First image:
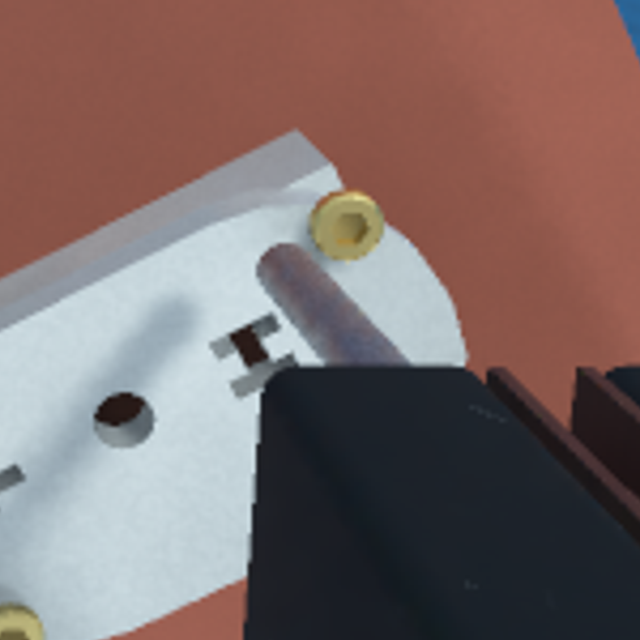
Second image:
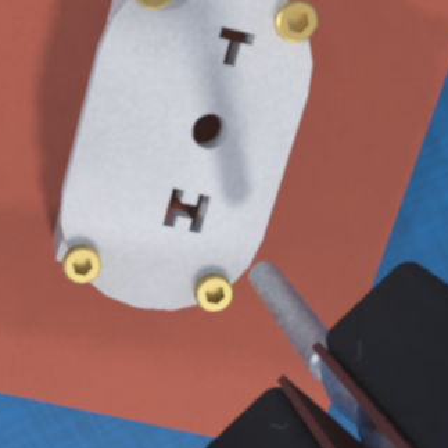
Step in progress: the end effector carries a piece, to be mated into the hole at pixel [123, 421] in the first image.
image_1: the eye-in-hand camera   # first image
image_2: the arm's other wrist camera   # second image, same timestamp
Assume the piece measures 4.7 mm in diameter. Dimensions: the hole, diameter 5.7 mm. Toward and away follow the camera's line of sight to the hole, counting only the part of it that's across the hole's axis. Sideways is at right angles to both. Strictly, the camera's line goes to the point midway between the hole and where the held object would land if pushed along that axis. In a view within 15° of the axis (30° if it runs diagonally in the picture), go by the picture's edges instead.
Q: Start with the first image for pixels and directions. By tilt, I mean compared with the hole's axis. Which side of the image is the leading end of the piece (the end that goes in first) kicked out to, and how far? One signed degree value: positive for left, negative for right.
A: 2°
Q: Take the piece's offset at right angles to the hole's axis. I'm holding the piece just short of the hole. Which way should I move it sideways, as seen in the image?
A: Left.
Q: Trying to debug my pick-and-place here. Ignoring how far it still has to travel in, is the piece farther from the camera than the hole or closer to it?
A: Closer
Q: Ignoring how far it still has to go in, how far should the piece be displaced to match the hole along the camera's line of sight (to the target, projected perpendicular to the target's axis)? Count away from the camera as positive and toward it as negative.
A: +11 mm
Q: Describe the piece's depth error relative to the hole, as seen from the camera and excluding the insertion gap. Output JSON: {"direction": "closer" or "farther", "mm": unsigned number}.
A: {"direction": "closer", "mm": 11}
